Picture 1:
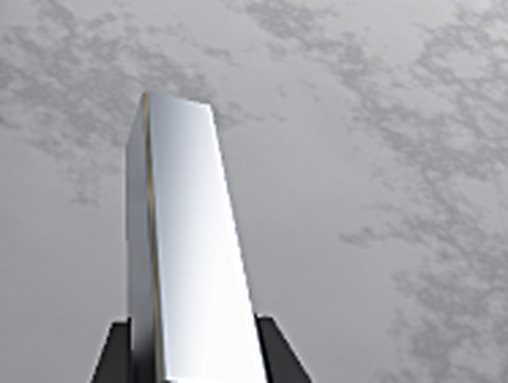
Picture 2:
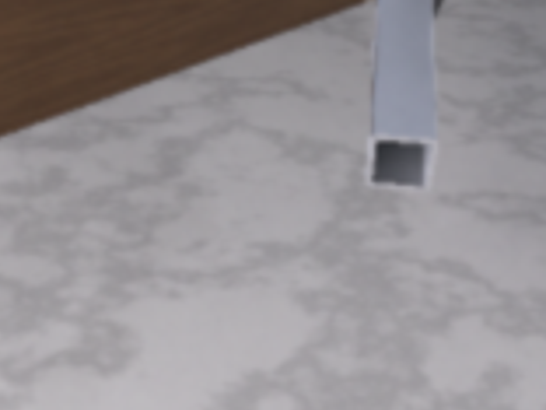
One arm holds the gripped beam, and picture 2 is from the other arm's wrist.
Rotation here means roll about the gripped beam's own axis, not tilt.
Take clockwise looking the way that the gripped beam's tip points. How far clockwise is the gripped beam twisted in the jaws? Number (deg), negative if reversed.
+15
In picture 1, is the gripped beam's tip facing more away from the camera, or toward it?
Away
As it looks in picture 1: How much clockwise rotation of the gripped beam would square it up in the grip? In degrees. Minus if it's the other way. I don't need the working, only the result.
-15
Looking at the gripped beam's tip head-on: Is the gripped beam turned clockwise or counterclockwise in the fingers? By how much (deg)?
Counterclockwise, 15 degrees
